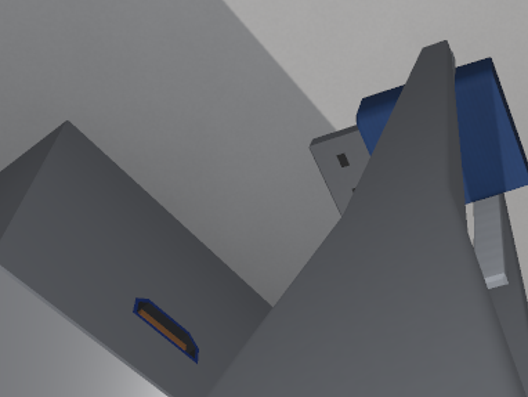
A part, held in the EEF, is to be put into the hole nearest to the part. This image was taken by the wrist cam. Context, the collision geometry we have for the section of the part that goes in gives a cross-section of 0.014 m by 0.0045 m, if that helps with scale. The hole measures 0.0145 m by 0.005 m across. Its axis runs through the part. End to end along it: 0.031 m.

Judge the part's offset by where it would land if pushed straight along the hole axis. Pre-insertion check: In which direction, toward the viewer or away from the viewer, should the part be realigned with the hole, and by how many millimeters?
Away from the viewer, 12.6 mm

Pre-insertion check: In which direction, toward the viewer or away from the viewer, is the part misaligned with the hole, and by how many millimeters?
Toward the viewer, 12.6 mm

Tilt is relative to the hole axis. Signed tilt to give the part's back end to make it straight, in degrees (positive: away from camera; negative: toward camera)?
+8°

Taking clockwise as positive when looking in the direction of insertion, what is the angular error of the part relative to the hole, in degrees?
7°

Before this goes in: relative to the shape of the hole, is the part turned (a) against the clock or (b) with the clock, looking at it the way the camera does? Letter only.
b

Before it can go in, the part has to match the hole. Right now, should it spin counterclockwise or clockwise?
counterclockwise

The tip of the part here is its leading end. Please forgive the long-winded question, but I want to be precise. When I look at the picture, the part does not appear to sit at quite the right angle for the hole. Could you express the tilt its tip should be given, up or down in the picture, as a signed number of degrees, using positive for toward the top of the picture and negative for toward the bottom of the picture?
-19°
